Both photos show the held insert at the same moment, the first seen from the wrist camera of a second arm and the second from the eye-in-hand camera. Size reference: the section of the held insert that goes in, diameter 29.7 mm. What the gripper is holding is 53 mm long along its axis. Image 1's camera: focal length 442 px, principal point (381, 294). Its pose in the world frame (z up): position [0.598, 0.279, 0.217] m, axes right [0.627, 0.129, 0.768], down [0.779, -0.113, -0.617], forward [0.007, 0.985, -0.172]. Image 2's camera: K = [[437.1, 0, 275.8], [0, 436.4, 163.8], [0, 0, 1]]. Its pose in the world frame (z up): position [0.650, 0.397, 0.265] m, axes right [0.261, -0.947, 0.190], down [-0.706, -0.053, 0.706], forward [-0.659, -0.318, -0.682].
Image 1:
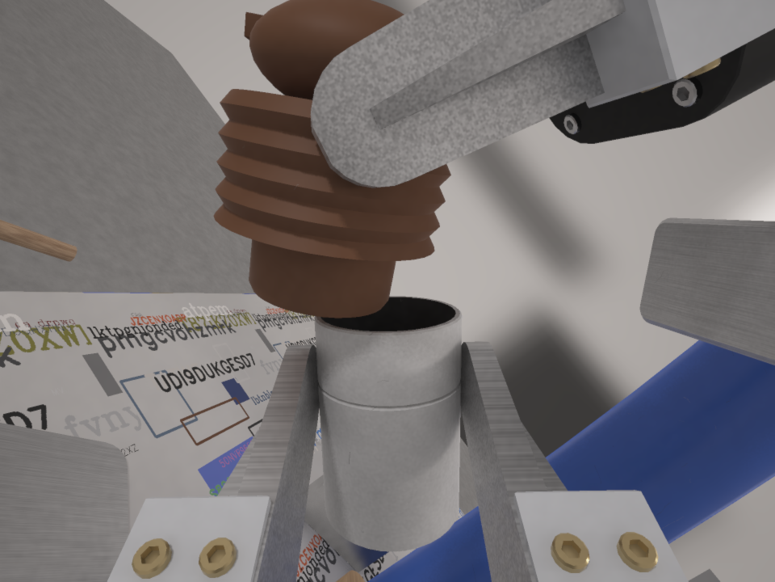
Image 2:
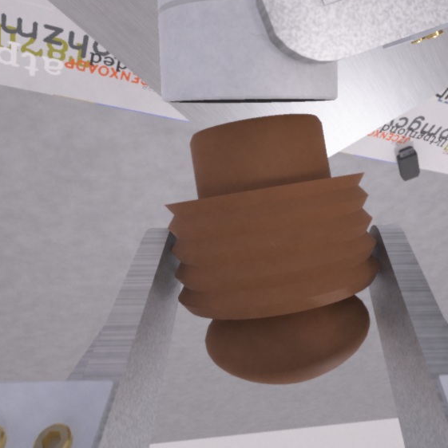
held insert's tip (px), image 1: (320, 291)
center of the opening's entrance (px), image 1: (387, 311)
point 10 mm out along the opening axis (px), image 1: (386, 267)
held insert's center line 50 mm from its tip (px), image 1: (356, 28)
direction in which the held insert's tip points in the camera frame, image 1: [-0.17, 0.93, 0.32]
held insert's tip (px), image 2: (255, 128)
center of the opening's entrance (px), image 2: (250, 101)
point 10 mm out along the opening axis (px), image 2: (251, 153)
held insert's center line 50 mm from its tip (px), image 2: (291, 352)
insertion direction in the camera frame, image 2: [-0.01, -0.99, -0.12]
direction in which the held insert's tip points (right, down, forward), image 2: [-0.16, -0.99, 0.05]
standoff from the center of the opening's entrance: 6 mm
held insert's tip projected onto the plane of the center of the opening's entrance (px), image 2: (254, 102)
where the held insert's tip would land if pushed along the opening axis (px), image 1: (321, 316)
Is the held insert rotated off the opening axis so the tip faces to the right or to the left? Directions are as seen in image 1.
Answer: left
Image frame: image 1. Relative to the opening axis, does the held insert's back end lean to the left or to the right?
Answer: right
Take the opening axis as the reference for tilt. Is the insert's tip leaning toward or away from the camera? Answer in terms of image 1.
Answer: It's leaning away from the camera.
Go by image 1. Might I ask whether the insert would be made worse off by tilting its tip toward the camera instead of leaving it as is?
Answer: No
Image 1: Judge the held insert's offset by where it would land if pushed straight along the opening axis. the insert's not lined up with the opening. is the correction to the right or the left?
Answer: to the right
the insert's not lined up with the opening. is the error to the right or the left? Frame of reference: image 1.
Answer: to the left
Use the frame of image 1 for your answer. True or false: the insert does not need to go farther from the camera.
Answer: False
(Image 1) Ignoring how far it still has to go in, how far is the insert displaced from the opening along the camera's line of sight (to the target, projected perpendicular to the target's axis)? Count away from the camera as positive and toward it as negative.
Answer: -2 mm
